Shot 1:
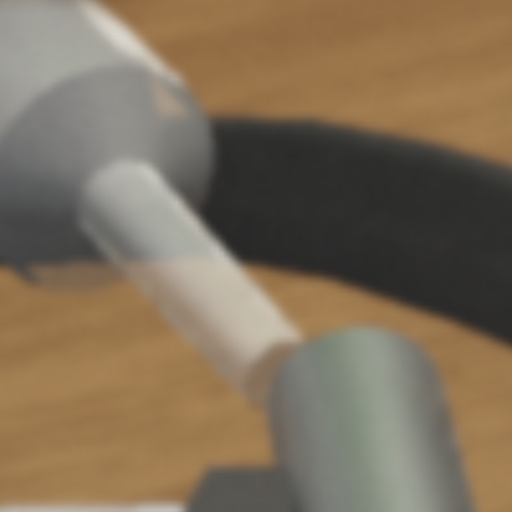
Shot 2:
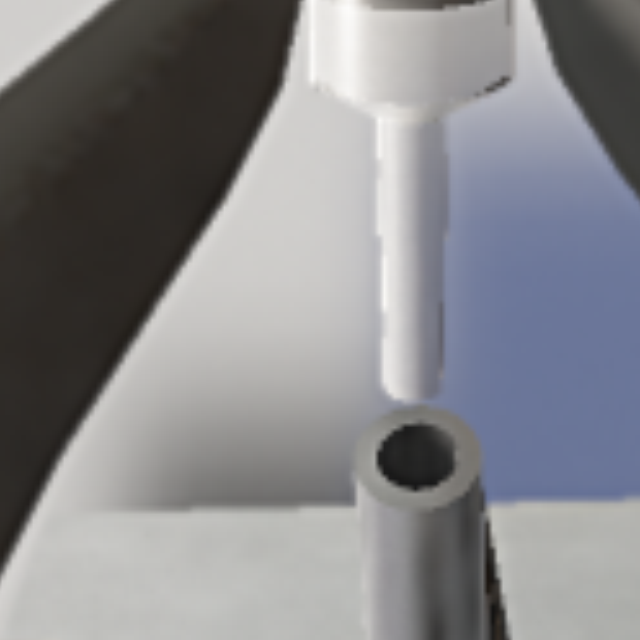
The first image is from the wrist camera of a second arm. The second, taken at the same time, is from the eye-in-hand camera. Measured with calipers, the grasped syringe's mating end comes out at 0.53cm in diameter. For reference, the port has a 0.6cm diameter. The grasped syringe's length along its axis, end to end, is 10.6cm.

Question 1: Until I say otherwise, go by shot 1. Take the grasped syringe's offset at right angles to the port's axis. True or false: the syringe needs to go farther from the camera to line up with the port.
True
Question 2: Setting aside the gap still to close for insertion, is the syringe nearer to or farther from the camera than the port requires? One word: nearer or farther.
nearer
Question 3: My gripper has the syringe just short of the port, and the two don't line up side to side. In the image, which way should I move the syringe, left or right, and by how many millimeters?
Right, 3.7 mm
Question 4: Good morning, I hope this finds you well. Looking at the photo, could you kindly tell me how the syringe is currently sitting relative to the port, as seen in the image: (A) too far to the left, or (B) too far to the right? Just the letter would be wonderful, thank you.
A
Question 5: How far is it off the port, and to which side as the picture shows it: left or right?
3.7 mm to the left
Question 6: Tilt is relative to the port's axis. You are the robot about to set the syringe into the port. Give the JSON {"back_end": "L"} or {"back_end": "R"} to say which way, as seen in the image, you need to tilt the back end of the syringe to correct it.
{"back_end": "R"}
